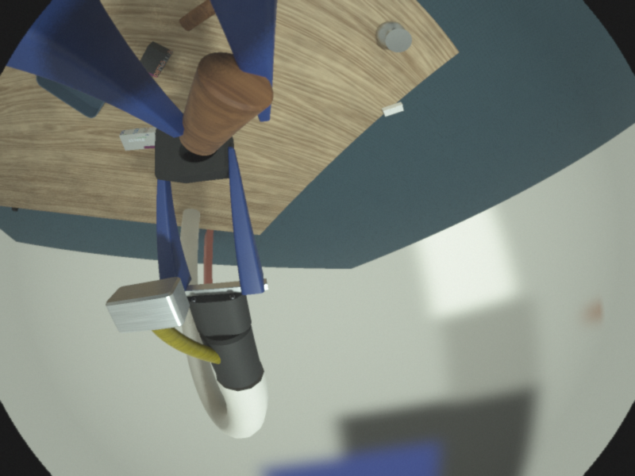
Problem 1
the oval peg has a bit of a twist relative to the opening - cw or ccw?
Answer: cw
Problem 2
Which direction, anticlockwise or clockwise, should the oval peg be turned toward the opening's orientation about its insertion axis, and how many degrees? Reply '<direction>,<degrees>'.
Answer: anticlockwise,30.5
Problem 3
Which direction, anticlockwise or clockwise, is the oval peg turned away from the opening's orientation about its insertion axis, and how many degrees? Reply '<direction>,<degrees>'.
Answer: clockwise,30.5
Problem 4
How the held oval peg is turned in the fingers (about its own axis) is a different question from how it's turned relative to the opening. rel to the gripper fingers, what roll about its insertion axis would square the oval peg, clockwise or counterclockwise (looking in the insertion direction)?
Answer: counterclockwise
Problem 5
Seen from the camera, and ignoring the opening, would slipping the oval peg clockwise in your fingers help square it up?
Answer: No
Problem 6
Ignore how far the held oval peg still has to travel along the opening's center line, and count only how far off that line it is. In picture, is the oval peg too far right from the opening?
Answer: Yes
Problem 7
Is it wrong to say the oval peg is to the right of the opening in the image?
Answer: No
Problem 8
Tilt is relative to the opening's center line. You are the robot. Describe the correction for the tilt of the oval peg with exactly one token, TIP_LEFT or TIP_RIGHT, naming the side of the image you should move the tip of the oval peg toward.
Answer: TIP_RIGHT
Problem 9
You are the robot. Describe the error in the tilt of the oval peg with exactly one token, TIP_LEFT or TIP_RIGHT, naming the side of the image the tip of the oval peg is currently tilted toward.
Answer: TIP_LEFT
